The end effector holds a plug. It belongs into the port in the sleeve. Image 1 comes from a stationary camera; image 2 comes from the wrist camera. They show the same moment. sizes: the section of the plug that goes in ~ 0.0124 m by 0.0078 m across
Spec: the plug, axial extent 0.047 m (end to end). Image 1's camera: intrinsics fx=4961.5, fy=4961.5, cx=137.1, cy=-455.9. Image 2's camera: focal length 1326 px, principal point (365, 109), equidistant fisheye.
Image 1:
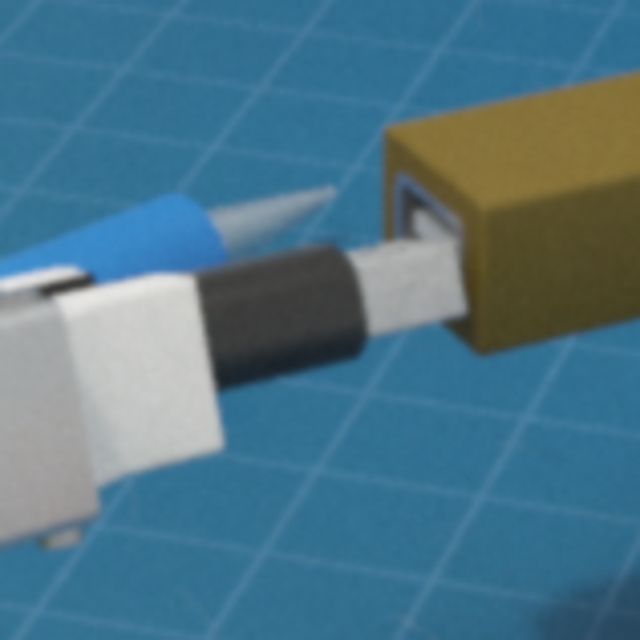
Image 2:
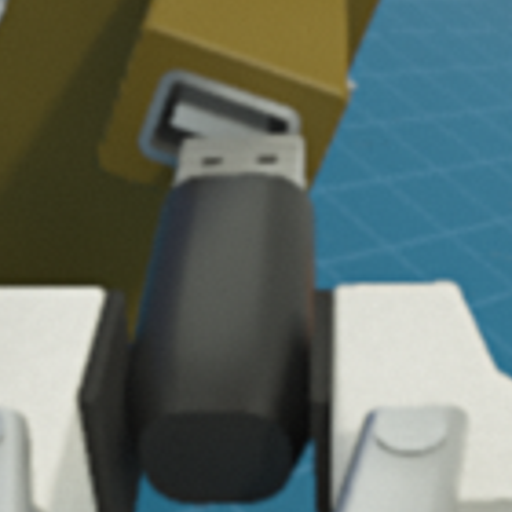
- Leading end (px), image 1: (435, 276)
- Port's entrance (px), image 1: (429, 240)
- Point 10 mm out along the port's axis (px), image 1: (345, 259)
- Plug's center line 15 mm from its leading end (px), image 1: (308, 306)
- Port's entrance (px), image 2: (219, 133)
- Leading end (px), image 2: (244, 169)
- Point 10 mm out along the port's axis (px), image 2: (211, 178)
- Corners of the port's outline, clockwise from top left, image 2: (173, 78), (292, 120), (263, 187), (147, 146)
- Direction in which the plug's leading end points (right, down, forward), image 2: [-0.03, -0.42, 0.91]
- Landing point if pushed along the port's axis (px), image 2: (245, 163)
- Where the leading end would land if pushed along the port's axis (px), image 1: (446, 274)

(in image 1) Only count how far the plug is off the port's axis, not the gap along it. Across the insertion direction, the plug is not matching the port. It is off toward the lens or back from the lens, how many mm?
Toward the lens, 2.1 mm.

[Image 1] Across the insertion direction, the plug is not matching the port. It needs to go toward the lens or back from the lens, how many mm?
Back from the lens, 2.1 mm.

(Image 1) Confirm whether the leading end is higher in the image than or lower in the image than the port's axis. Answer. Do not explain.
Lower

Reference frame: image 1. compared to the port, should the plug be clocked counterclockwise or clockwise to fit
clockwise

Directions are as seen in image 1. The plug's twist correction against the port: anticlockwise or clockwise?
The twist correction is clockwise.

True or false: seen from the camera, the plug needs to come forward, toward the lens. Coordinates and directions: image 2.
True

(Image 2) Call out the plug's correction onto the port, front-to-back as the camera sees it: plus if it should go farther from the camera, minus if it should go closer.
-3.0 mm

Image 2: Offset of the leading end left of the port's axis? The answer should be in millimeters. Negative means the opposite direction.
-3.2

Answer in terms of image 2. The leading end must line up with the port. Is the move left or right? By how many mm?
3.2 mm left
